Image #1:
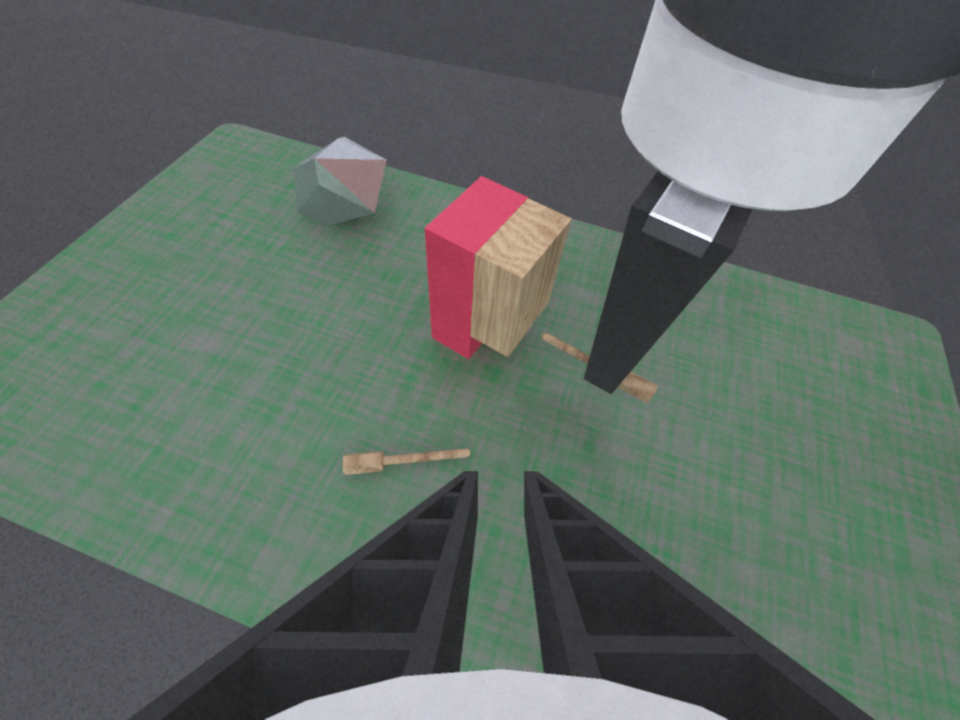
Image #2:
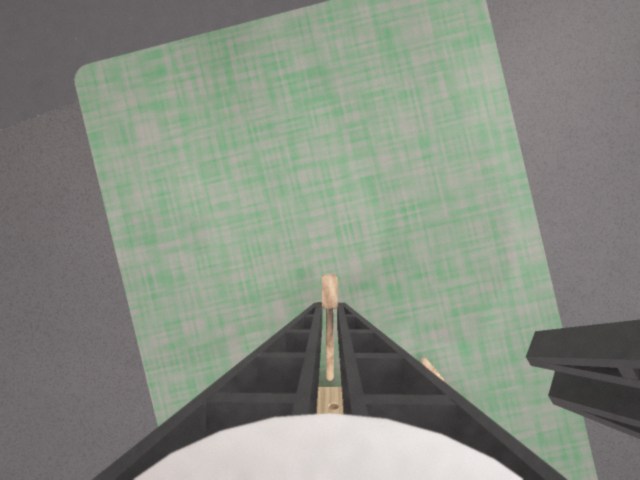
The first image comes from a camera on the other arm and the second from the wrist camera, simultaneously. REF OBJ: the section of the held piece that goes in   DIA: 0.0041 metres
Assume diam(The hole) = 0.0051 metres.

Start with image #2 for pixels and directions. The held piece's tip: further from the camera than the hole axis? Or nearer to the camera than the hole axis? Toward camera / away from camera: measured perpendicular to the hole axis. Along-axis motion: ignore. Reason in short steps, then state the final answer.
Image #2: tip at (329, 380), hole at (333, 405)
Image #1: tip at (542, 335), hole at (525, 319)
Let g be the gap along the axis, d the offset away from image #2's camera, and s the offset to the right in image #2
s ≈ -2.1 mm
In image #2 it looks 12.5 mm out along the axis: 0.83 g + 0.56 d = 12.5
In image #1 it looks 2.7 mm across the axis (down is positive): 0.6 d + 0.8 s = 2.7
Solving: g = 10.1 mm, d = 7.3 mm
So: further
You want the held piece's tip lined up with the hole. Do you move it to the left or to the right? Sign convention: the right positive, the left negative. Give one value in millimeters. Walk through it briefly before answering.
Tip at (329, 380), hole at (333, 405)
Gap along the axis ≈ 10.0 mm
Pushed straight in, it lands at (329, 397)
Its miss has a component of 3.8 px to the left
Scale that way ≈ 1.77 px/mm
Offset = 3.8 / 1.77 = 2.1 mm
So: 2.1
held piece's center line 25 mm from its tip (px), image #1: (586, 358)
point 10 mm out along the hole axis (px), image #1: (542, 329)
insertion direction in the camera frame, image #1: [-0.84, -0.48, 0.25]
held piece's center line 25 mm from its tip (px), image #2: (329, 337)
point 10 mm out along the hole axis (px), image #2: (333, 387)
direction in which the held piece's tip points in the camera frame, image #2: [0.00, 1.00, 0.01]
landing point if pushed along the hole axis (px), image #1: (525, 325)
